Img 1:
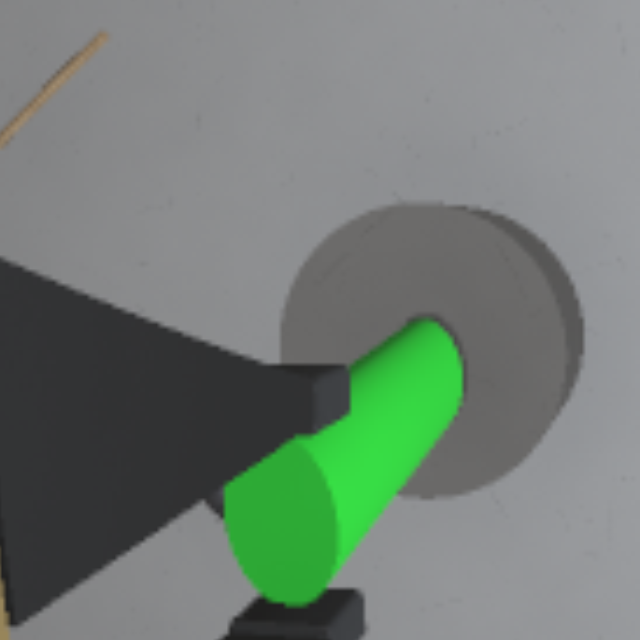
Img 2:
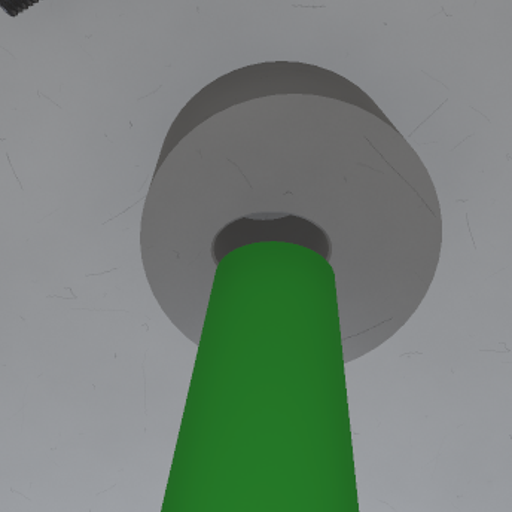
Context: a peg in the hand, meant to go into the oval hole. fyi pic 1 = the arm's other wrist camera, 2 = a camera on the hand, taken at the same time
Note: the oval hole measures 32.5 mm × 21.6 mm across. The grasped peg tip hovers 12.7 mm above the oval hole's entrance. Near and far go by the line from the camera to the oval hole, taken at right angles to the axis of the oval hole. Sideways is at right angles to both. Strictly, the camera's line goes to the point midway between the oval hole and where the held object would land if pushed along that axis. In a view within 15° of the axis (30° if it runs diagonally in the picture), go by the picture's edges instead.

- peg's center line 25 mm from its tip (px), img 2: [271, 325]
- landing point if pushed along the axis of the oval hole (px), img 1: [435, 371]
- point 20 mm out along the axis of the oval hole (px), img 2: [275, 281]

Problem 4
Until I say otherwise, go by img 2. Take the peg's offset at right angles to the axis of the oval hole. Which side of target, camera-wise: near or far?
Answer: Far.
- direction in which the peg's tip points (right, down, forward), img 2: [0.08, -0.30, 0.95]
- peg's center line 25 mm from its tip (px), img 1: [402, 399]
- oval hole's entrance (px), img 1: [427, 372]
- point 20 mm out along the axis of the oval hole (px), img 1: [409, 382]
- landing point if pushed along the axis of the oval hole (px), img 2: [272, 257]
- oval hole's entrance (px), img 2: [271, 249]
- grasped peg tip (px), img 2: [274, 277]
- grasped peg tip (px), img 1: [424, 377]
